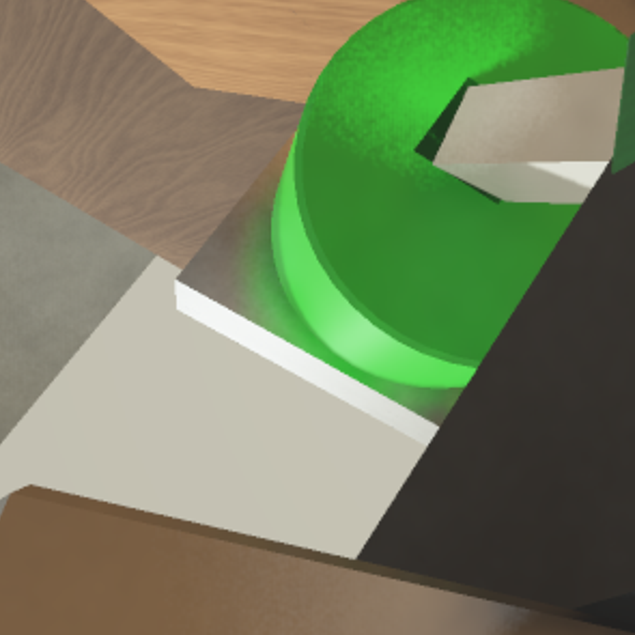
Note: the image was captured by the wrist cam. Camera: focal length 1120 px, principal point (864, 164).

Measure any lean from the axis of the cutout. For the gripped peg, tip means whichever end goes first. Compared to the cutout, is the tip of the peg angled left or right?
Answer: Left.
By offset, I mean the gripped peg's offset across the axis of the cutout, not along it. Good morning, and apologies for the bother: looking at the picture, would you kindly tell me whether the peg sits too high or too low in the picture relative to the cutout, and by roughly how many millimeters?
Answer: Too low, by 2 mm
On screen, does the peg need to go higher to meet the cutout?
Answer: Yes
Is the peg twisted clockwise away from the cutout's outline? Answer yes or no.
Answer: No
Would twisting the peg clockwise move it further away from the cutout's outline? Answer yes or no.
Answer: No
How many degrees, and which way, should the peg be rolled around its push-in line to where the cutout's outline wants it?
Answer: 11° clockwise.
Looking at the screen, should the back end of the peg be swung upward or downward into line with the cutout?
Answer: upward
